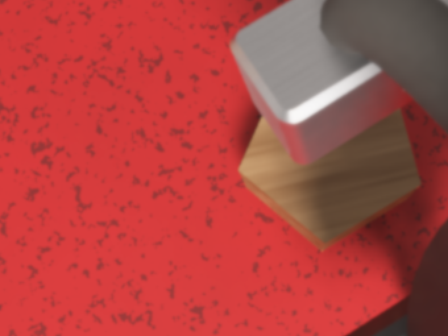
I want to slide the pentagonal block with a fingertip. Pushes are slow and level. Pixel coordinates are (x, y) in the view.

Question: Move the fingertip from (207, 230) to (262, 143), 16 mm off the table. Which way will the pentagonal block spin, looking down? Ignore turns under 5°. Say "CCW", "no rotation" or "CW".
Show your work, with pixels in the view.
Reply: In the view, it goes mostly up.
The center of mass is at (329, 159).
The push's line passes left of the center of mass.
Pushing up, left of the center of mass, turns it clockwise.
Answer: CW
